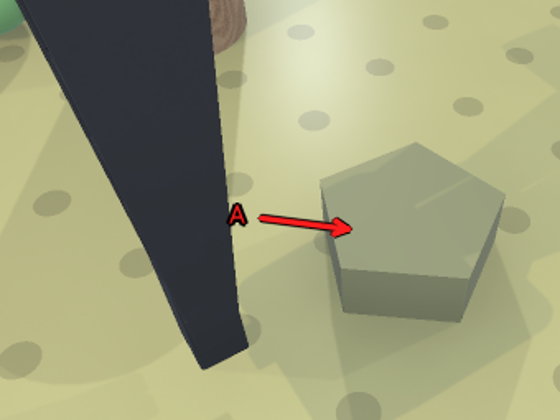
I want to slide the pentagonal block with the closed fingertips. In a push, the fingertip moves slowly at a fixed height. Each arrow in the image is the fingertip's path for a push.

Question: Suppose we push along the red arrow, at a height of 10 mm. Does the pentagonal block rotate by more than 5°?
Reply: No
